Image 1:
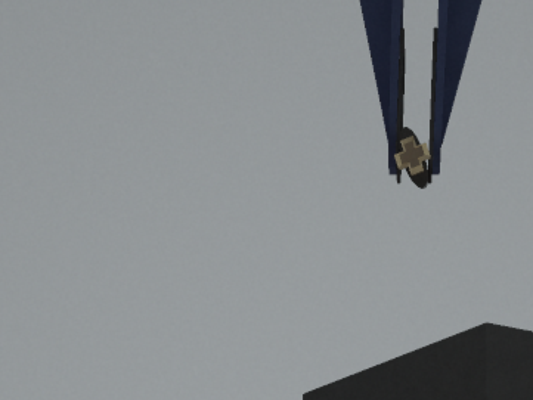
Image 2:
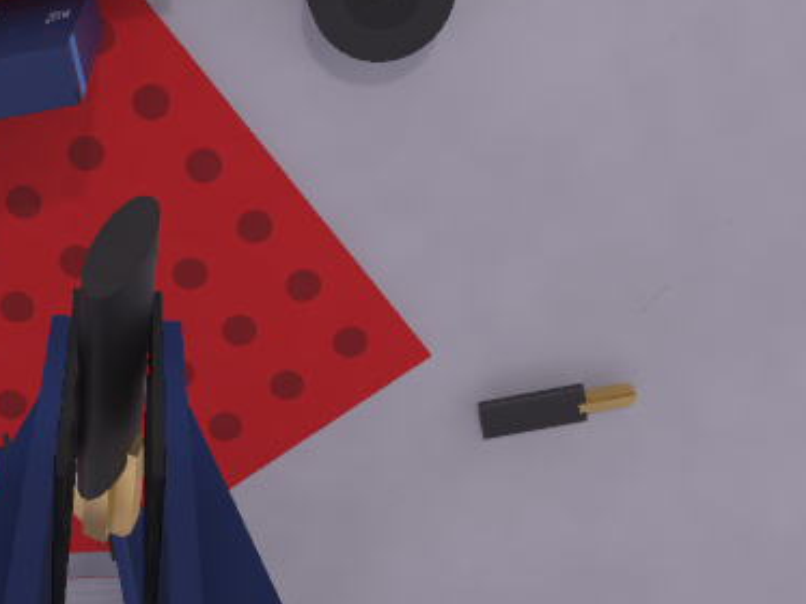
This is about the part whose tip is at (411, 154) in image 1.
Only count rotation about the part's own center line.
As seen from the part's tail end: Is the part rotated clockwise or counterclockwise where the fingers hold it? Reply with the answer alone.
Clockwise
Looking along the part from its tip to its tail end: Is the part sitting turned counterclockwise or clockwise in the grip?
Counterclockwise
